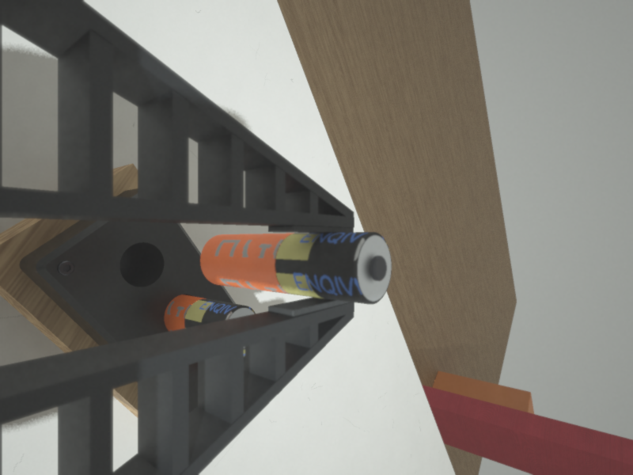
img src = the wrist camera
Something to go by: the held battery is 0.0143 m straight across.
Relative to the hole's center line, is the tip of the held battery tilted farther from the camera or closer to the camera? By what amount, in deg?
Farther, 1°

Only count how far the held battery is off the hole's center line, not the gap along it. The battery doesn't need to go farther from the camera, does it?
No, it doesn't.

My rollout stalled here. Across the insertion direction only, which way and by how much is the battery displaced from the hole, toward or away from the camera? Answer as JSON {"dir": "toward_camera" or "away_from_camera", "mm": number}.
{"dir": "away_from_camera", "mm": 3.7}

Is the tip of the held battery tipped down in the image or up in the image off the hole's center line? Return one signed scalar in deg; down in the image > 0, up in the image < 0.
0
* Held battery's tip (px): (221, 259)
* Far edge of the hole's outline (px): (163, 266)
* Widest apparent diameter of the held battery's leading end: 50 px
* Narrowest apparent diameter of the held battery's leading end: 42 px
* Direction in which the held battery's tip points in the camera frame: [-0.77, 0.00, 0.64]
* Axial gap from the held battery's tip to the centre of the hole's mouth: 37.5 mm
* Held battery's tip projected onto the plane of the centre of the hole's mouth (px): (154, 255)
